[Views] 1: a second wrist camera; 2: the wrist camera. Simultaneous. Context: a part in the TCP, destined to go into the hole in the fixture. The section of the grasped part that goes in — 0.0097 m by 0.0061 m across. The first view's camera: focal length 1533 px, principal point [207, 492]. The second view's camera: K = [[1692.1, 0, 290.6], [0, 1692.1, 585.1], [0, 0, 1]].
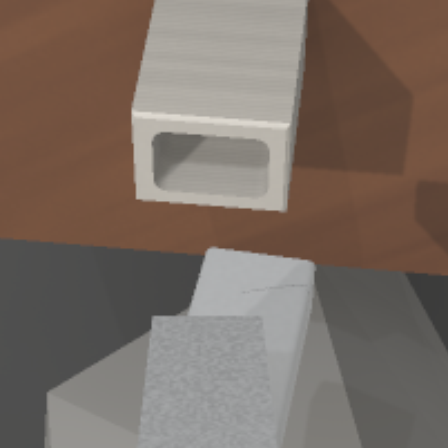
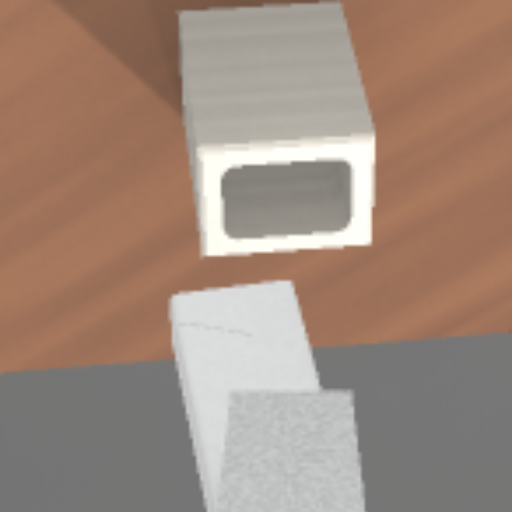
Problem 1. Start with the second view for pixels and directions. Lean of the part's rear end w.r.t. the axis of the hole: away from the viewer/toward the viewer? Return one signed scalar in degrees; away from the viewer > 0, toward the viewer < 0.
7

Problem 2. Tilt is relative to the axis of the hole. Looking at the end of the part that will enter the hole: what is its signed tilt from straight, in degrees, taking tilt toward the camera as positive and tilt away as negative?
7°

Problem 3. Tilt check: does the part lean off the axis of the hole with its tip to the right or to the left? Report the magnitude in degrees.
Left, 3 degrees

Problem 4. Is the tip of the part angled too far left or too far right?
Too far left

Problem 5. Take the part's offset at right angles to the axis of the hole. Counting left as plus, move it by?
-6.0 mm

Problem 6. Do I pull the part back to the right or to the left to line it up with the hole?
right

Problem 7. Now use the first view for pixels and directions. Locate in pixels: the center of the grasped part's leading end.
[259, 280]

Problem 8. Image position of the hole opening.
[210, 165]

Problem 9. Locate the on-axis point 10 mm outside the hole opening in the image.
[197, 242]

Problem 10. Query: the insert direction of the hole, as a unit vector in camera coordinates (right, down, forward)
[0.12, -0.82, 0.57]

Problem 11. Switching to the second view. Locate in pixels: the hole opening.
[287, 199]

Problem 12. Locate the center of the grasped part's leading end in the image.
[232, 314]

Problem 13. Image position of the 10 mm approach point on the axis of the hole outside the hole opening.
[301, 273]

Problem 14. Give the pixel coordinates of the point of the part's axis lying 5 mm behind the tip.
[243, 360]

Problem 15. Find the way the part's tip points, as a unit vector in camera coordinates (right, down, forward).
[-0.19, -0.80, 0.57]

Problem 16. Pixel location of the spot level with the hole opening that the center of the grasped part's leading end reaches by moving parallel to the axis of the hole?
[216, 207]

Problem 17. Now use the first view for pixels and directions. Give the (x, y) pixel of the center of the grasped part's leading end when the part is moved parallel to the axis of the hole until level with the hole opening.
[274, 168]
